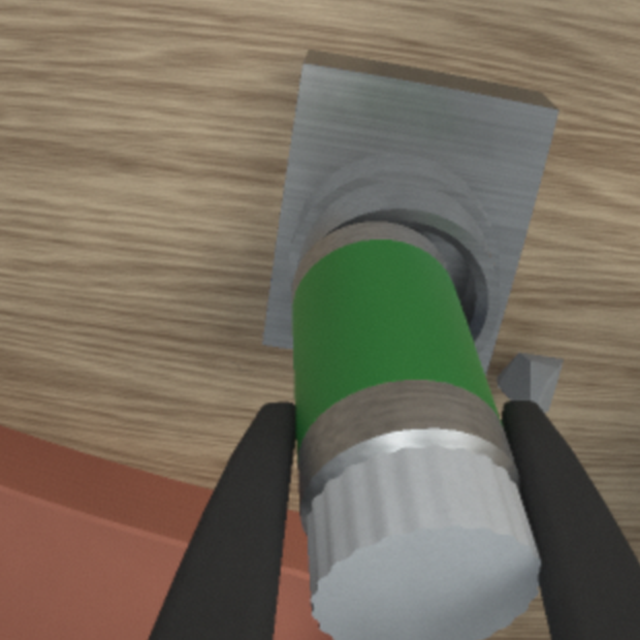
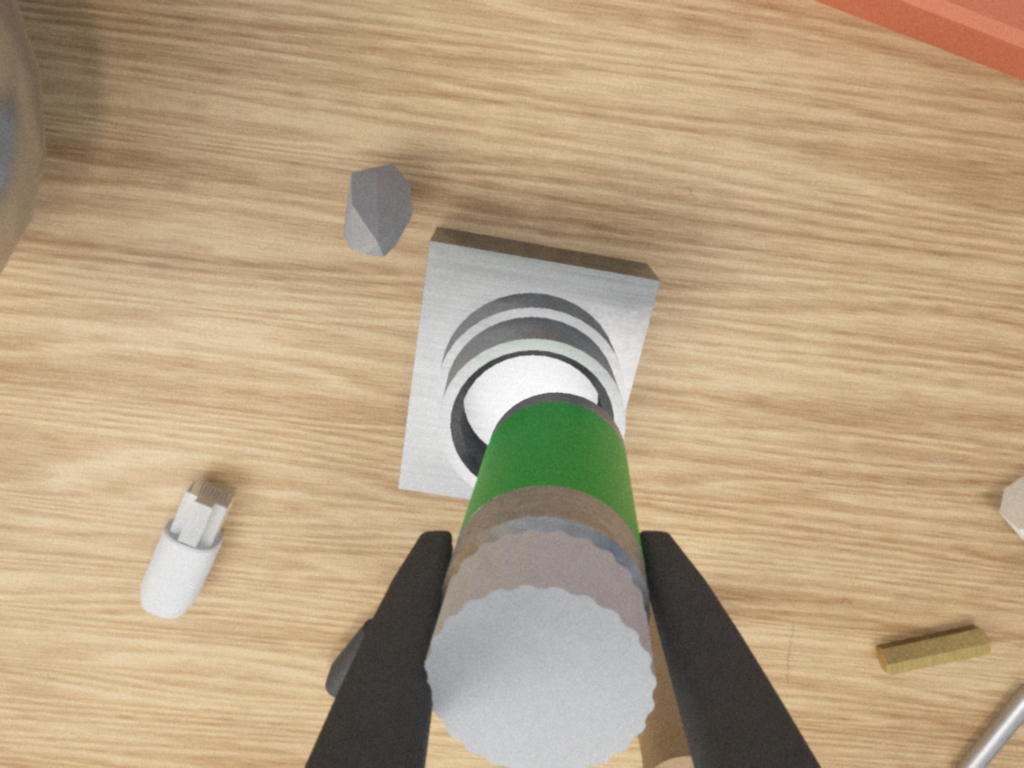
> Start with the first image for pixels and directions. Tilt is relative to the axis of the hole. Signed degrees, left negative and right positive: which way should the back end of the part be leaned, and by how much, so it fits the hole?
-5°

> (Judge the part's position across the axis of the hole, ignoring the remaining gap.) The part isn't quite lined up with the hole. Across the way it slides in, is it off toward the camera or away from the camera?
toward

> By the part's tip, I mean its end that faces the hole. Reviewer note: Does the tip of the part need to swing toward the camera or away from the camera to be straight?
The tip needs to swing 6° away from the camera.

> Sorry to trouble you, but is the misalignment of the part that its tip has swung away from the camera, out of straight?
No

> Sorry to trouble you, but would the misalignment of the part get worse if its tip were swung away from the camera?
No

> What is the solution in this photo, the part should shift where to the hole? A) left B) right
B

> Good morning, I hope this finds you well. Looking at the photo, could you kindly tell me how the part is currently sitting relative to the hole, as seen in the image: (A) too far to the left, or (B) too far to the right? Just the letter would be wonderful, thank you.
A
